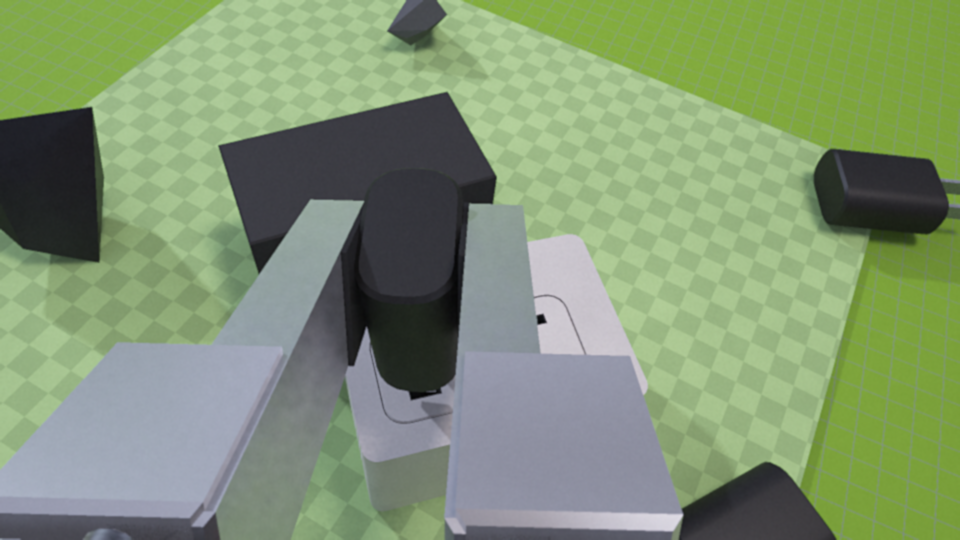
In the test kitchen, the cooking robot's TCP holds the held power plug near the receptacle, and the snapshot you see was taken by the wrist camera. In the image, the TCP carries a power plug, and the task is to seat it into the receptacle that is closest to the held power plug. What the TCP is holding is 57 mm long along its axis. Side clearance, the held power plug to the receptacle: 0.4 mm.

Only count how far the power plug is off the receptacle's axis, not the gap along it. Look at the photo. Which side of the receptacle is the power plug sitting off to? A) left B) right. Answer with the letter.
B

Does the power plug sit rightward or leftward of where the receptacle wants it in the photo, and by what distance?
Rightward, 1.5 mm

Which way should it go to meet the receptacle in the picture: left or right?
Left

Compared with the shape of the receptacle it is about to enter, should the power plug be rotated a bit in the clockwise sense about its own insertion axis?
No

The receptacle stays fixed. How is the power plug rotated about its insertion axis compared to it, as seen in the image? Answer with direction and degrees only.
clockwise 18 degrees

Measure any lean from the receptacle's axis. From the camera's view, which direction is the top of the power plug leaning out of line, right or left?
Left

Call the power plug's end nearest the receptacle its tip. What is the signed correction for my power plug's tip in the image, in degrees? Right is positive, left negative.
-4°
